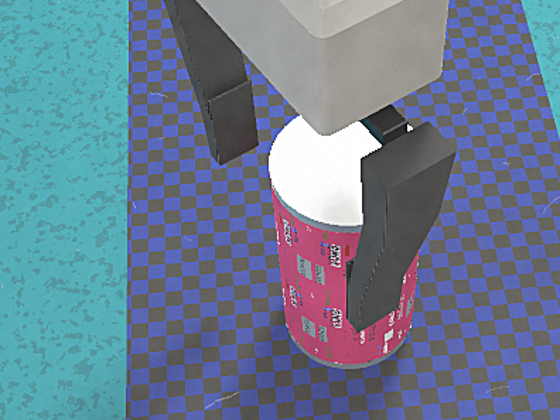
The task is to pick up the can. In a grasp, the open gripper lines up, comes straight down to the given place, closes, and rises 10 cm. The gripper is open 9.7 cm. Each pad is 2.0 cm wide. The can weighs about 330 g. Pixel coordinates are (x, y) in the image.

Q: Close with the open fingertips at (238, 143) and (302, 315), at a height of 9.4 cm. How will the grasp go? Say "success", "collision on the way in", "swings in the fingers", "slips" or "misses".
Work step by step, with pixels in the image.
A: Way in: clear.
The fingers overlap it by 2.8 cm from their tips.
They meet a corner or a slope.
That's too steep for friction to hold.
Answer: slips
